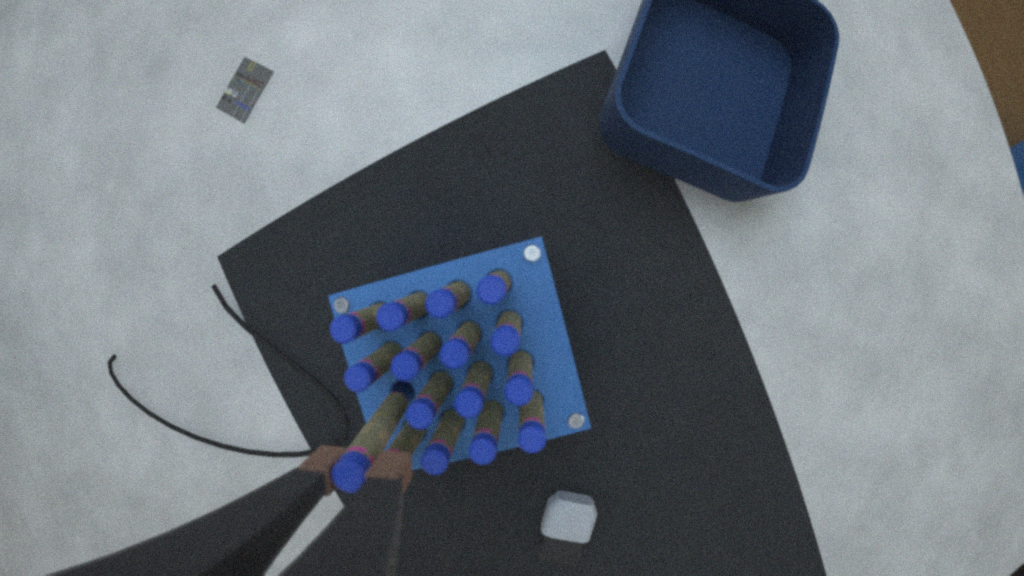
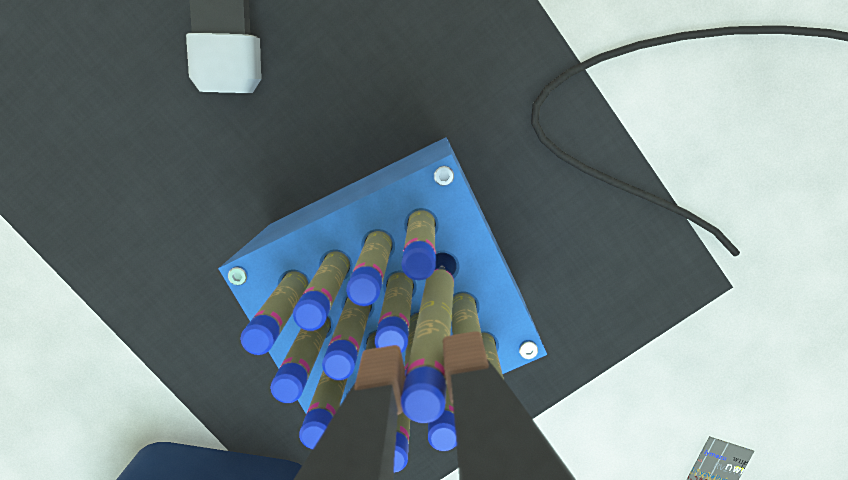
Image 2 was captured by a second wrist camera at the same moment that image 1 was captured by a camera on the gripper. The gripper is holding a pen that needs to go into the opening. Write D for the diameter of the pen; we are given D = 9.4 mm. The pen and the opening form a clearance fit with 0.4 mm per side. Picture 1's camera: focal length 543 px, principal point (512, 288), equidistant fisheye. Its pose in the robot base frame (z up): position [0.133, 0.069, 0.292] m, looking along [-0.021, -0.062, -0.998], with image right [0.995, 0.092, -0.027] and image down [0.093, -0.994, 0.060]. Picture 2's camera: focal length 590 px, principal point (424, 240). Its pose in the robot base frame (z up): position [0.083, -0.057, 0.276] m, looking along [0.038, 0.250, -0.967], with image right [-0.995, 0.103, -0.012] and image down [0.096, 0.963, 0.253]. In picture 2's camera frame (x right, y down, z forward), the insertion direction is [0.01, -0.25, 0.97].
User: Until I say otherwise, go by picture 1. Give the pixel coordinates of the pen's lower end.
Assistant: (402, 393)

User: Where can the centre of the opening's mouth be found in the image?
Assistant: (402, 392)

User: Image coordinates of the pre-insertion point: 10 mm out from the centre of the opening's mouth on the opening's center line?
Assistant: (397, 398)

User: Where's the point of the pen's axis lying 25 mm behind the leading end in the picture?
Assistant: (392, 408)

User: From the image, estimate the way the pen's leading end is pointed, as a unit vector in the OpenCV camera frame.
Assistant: [-0.04, -0.06, 1.00]

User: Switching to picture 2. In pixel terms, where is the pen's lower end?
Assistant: (442, 266)

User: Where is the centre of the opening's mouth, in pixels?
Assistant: (442, 266)

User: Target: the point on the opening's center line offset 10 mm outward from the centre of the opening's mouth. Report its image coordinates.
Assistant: (443, 275)

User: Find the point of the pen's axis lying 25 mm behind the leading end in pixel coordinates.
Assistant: (438, 291)

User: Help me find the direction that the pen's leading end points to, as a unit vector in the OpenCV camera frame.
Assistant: [0.07, -0.27, 0.96]

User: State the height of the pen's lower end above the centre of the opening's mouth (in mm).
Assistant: 0.2

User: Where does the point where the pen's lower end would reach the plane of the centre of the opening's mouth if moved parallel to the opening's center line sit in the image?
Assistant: (442, 266)

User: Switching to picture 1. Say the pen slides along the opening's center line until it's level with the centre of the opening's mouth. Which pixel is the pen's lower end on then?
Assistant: (403, 392)

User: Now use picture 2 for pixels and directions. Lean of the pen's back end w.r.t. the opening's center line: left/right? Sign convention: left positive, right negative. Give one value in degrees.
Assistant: 4

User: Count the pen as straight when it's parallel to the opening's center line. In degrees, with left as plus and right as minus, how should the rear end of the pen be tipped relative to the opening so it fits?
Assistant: -4°

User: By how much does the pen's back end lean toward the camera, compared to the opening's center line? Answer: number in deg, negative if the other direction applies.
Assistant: -1

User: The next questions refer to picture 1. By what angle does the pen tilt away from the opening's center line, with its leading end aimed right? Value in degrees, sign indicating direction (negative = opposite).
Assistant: -4
